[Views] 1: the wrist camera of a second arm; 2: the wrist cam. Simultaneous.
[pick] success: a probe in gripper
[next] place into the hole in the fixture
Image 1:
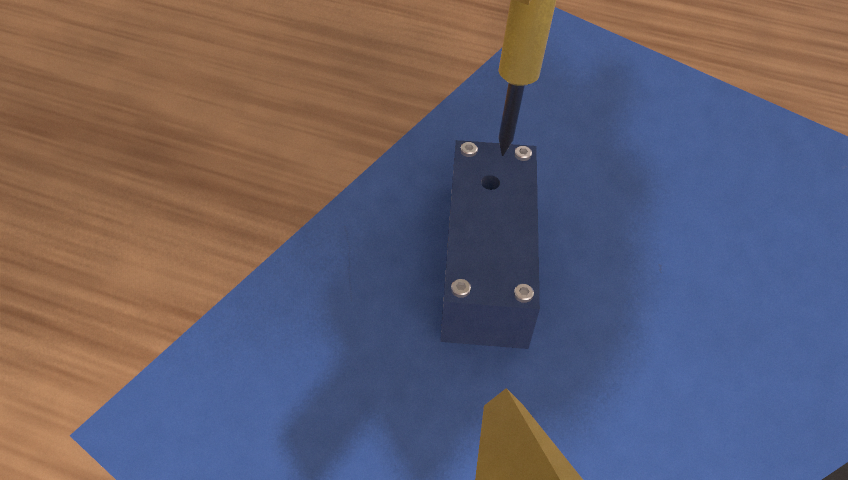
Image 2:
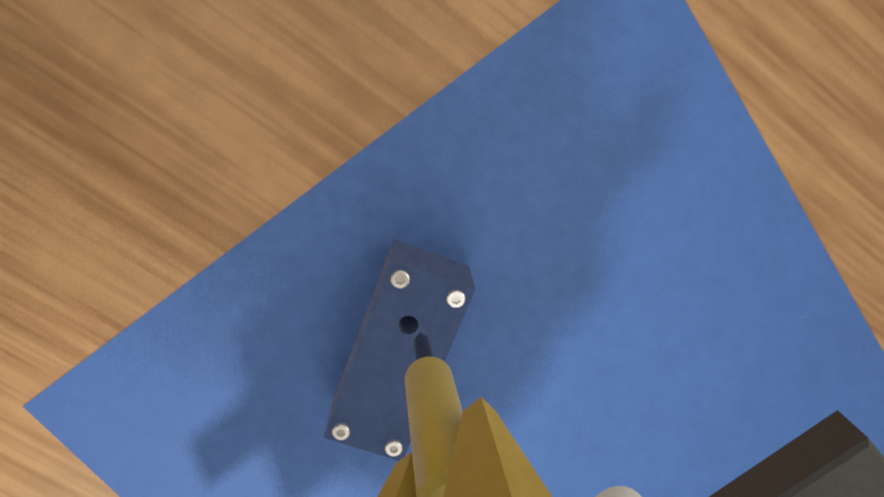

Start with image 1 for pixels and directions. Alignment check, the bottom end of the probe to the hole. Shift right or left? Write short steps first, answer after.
Tip at [502, 155], hole at [490, 182]
Gap along the axis ≈ 12.0 mm
Pushed straight in, it lands at [499, 176]
Its miss has a component of 7.8 px right
Scale that way ≈ 2.6 px/mm
Offset = 7.8 / 2.6 = 3.0 mm
Answer: left
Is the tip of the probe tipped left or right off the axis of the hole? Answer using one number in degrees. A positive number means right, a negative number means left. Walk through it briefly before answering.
Tip at [502, 155]
50 mm back along its center line: [525, 38]
If it were straight, that would be at [519, 45]
The difference has a component of 4.8 px right
At about 3.14 px/mm, that's 4.8 / 3.14 = 1.5 mm
Its tail end leans asin(1.5 / 50) = 2° that way, so its tip points left
Answer: -2
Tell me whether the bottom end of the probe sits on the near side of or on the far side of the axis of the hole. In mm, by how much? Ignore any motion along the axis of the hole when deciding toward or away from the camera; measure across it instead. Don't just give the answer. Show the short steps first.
Image 1: tip at [502, 155], hole at [490, 182]
Image 2: tip at [420, 333], hole at [408, 324]
Let g be the gap along the axis, d the offset away from image 1's camera, and s the offset to the right in image 1
s ≈ 3.0 mm
In image 1 it looks 10.7 mm out along the axis: 0.67 g + 0.74 d - 0.01 s = 10.7
In image 2 it looks 2.9 mm out along the axis: 0.4 g - 0.84 d + 0.37 s = 2.9
Solving: g = 12.0 mm, d = 3.6 mm
Answer: far side, 3.6 mm
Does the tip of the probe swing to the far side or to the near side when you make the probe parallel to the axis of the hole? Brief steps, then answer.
If it were straight, the probe would be seen about 44° from end-on
It's seen about 49° from end-on
Its tail end leans 49 - 44 = 5° to the far side, so its tip points to the near side
Answer: far side
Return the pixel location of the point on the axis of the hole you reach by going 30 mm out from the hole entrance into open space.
[498, 125]
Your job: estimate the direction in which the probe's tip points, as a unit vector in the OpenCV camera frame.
[-0.07, 0.66, 0.75]
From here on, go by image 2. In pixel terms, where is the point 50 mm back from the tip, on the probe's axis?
[432, 399]
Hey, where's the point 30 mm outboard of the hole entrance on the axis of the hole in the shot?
[407, 362]
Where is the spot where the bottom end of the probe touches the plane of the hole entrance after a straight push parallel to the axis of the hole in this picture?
[419, 320]
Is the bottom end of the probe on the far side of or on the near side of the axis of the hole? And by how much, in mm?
near side, 2.0 mm
